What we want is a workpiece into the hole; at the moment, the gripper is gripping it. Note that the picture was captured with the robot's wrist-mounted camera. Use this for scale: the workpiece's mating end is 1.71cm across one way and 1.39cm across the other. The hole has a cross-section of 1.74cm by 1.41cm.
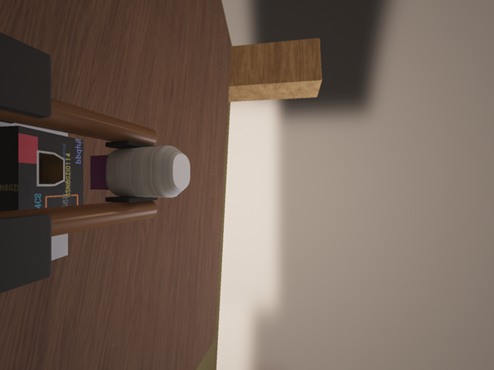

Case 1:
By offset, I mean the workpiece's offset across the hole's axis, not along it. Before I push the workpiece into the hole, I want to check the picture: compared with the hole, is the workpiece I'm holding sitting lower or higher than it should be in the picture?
lower
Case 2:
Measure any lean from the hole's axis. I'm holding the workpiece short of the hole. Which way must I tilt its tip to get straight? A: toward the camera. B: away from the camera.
A
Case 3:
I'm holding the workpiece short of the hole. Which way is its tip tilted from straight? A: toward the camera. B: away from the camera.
B
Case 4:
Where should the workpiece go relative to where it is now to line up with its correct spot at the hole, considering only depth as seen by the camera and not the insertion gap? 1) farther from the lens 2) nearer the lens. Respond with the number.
1
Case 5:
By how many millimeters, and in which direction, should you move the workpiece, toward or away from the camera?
3.1 mm away from the camera
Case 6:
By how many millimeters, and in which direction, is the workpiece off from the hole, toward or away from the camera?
3.1 mm toward the camera
